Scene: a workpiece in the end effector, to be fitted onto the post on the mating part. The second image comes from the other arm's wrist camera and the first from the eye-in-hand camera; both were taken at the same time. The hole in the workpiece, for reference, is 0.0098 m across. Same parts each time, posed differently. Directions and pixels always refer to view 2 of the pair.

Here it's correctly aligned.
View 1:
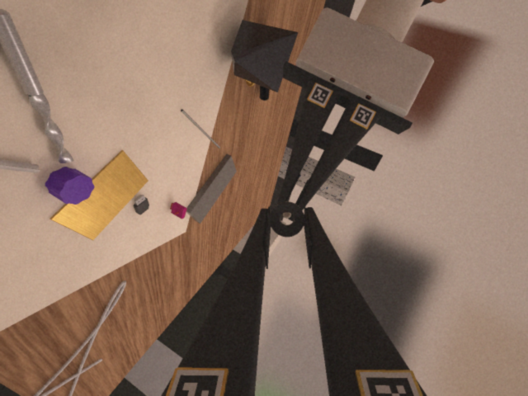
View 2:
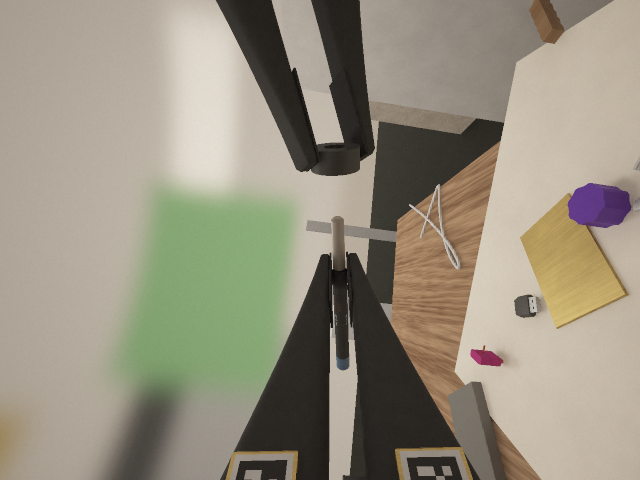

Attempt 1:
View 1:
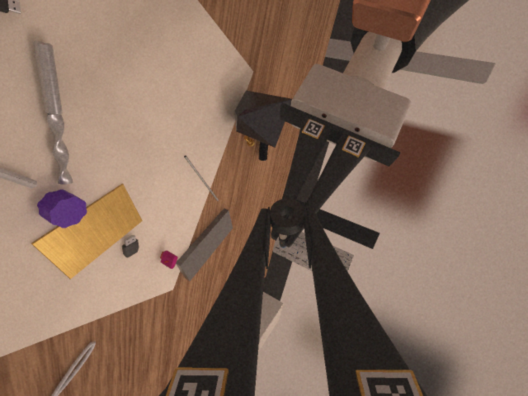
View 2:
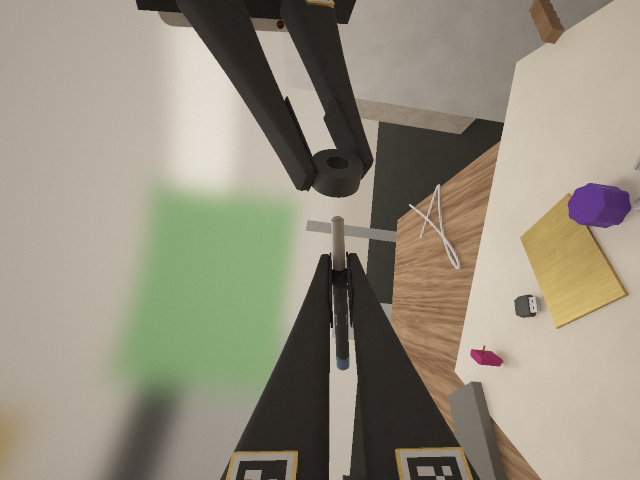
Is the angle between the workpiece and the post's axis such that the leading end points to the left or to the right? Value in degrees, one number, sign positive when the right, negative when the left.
-9

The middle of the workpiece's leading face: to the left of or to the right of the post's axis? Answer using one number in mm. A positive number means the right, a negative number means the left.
-0.7

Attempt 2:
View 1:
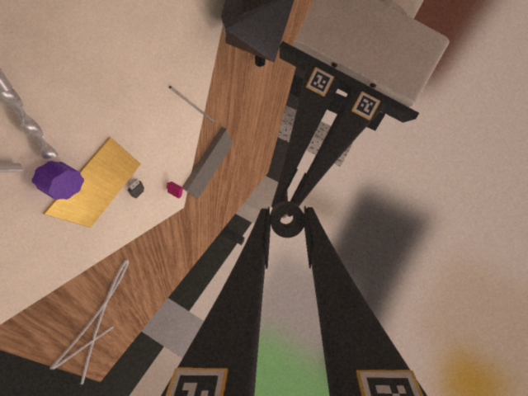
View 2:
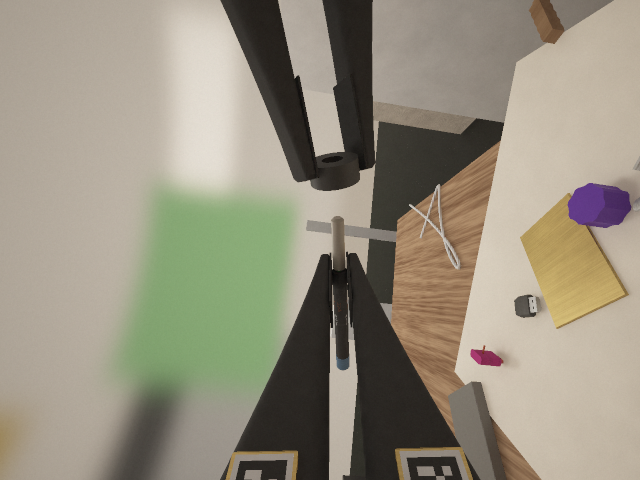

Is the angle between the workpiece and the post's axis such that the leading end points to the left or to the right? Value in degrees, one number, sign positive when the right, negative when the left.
6

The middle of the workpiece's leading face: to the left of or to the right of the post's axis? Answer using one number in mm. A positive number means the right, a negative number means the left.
-0.2

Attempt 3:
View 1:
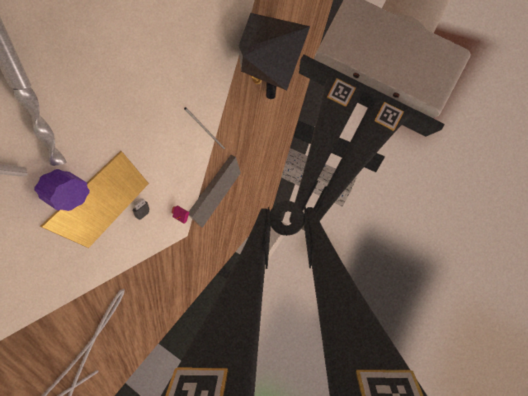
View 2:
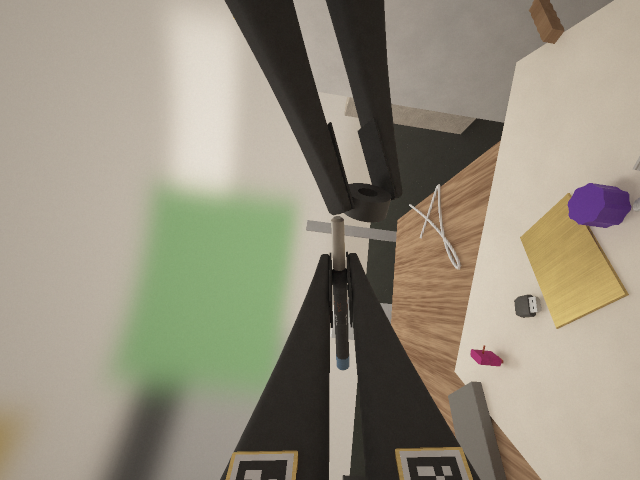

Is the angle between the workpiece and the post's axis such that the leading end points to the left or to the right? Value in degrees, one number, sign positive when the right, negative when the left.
-11

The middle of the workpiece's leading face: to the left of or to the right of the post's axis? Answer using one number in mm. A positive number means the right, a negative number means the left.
13.3

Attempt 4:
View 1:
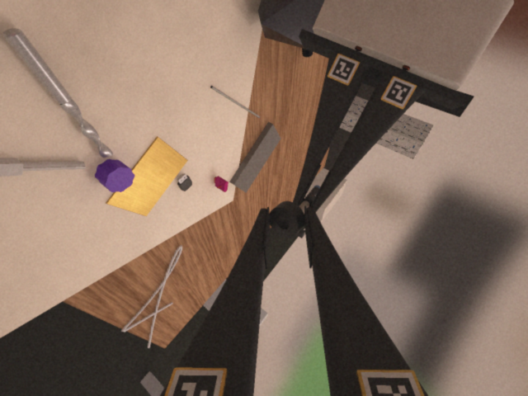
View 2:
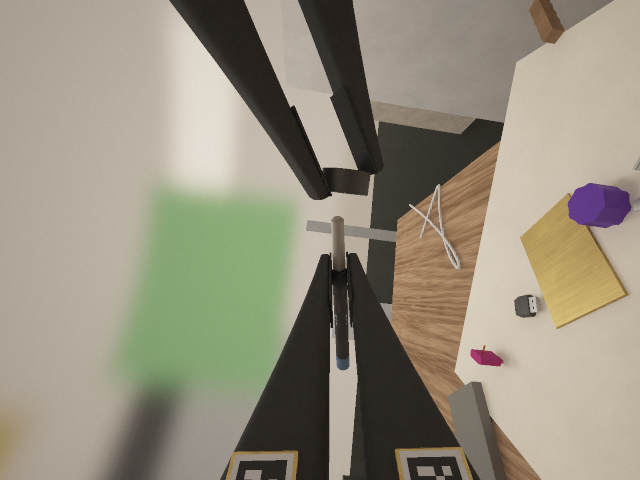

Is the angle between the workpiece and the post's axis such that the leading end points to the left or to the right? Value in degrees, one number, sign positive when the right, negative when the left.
-9

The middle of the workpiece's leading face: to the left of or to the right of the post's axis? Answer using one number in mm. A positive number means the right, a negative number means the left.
3.7

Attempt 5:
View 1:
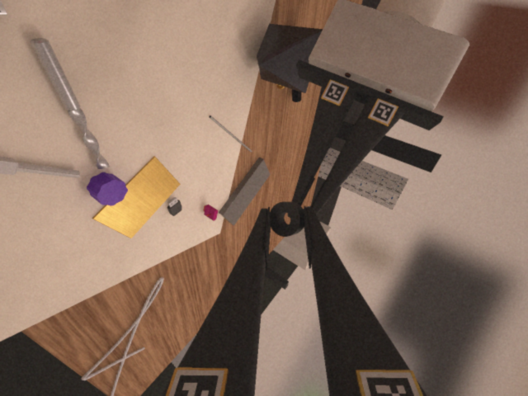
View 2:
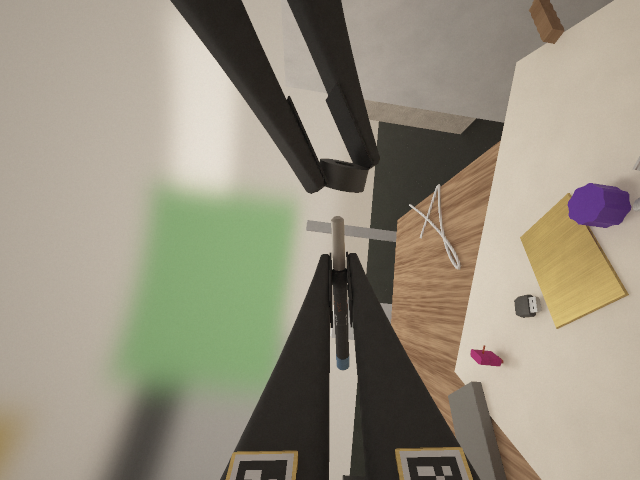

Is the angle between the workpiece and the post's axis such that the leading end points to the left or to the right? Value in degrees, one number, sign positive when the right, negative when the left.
-14

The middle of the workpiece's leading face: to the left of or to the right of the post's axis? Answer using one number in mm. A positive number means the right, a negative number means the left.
1.8
